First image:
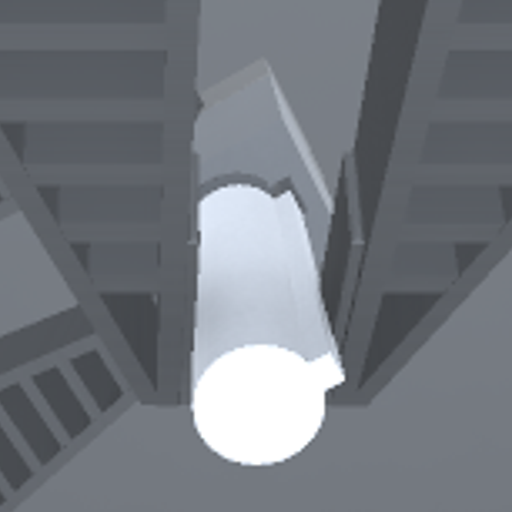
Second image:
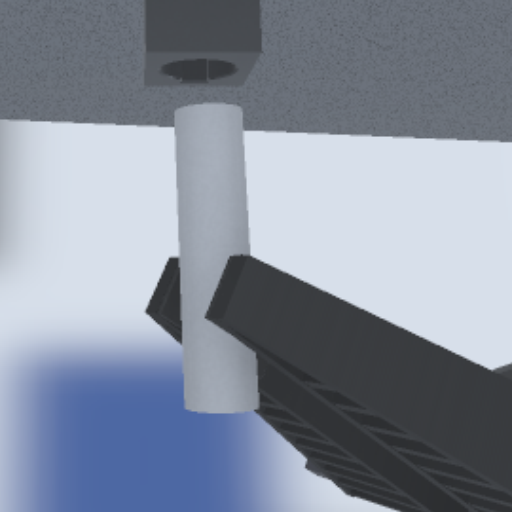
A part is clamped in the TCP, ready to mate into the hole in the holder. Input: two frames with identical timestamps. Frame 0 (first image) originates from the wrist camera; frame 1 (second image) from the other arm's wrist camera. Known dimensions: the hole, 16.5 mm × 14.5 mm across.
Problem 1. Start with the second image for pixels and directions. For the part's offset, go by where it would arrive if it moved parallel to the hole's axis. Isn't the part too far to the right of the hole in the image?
Yes
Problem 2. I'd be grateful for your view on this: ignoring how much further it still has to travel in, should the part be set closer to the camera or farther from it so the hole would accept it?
closer
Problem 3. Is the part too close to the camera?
No.
